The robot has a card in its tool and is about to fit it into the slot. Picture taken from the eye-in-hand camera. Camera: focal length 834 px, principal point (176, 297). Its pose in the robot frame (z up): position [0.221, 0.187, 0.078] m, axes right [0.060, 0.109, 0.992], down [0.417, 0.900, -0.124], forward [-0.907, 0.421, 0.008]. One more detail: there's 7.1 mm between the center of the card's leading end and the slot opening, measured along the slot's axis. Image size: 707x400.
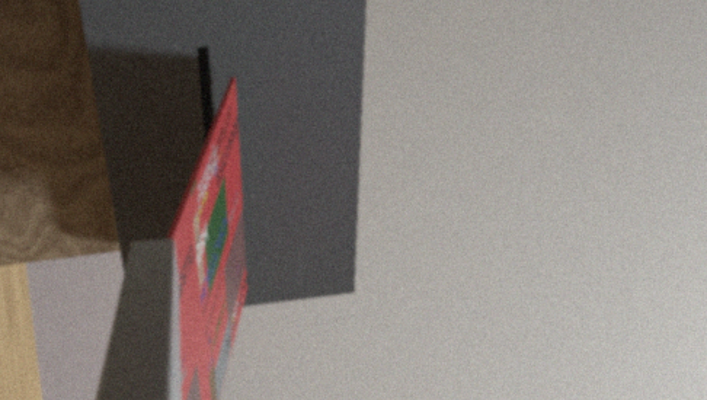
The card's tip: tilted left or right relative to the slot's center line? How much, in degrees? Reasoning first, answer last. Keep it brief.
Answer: Tip at (239, 191)
50 mm back along its center line: (195, 339)
If it were straight, that would be at (280, 332)
The difference has a component of 84.2 px left
At about 5.71 px/mm, that's 84.2 / 5.71 = 14.7 mm
Its tail end leans asin(14.7 / 50) = 17° that way, so its tip points right
So: 17° right

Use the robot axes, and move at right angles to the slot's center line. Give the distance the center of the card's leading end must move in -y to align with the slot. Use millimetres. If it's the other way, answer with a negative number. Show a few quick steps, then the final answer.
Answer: Move right ≈ -4.5 mm, along [0.03, -0.17, 0.99]
Move away from the camera ≈ -4.2 mm, along [-0.20, 0.97, 0.17]
y: -4.5 × -0.17 + -4.2 × 0.97 = -3.3 mm
So: 3.3

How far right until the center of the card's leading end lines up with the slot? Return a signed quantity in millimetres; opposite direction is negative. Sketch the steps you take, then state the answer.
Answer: Tip at (239, 191), slot at (212, 166)
Gap along the axis ≈ 7.1 mm
Pushed straight in, it lands at (235, 176)
Its miss has a component of 19.9 px right
Scale that way ≈ 4.41 px/mm
Offset = 19.9 / 4.41 = 4.5 mm
So: -4.5

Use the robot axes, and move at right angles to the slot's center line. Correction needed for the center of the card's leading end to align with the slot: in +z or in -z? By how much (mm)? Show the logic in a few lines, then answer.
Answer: Move right ≈ -4.5 mm, along [0.03, -0.17, 0.99]
Move away from the camera ≈ -4.2 mm, along [-0.20, 0.97, 0.17]
z: -4.5 × 0.99 + -4.2 × 0.17 = -5.2 mm
So: 5.2 mm -z

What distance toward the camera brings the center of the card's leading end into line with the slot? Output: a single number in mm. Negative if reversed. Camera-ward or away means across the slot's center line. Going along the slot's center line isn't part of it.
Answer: 4.2

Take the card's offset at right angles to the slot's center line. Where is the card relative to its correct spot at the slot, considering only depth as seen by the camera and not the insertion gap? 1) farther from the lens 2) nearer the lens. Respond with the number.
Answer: 1

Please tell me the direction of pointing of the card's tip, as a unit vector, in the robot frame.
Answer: [-0.93, -0.21, 0.30]

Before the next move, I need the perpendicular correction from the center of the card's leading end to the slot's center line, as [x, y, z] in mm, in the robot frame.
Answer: [0.7, -3.3, -5.2]

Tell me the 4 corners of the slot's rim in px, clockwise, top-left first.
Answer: (197, 47), (208, 46), (224, 265), (215, 267)

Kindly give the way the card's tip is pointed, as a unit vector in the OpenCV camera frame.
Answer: [0.22, -0.62, 0.76]

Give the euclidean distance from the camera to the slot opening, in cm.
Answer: 19.1 cm

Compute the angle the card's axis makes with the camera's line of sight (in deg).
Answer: 33
